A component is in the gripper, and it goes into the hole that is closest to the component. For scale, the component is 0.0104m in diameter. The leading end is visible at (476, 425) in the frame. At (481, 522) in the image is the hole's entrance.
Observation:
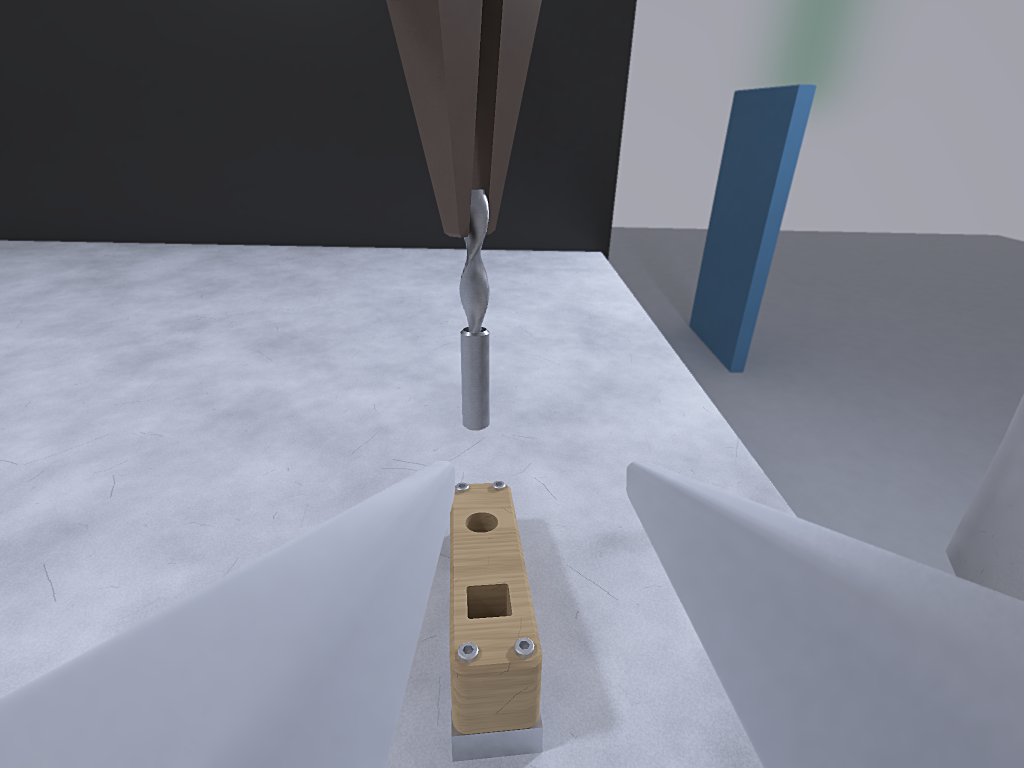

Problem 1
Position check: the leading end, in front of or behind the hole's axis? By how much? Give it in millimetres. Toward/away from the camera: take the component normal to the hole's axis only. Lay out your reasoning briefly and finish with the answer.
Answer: Leading end at (476, 425), hole at (481, 522)
Gap along the axis ≈ 43.2 mm
Pushed straight in, it lands at (477, 520)
Its miss has a component of 2.2 px away from the viewer
Scale that way ≈ 1.5 px/mm
Offset = 2.2 / 1.5 = 1.5 mm
Final answer: Behind, 1.5 mm
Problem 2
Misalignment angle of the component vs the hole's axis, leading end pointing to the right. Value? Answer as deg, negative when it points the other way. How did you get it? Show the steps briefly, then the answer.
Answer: Leading end at (476, 425)
50 mm back along its center line: (474, 295)
If it were straight, that would be at (474, 295)
The difference has a component of 0.0 px to the right
At about 2.91 px/mm, that's 0.0 / 2.91 = 0.0 mm
Its back end leans asin(0.0 / 50) = 0° that way
Final answer: 0
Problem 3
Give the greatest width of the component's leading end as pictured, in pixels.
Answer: 22 px
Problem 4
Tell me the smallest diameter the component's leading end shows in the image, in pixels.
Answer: 10 px
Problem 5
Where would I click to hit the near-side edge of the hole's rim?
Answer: (481, 532)
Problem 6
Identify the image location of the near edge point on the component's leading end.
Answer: (476, 430)
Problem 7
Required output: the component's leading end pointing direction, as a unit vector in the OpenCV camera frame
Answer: [-0.01, 0.93, 0.37]
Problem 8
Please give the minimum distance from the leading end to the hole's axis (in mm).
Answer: 2.3 mm
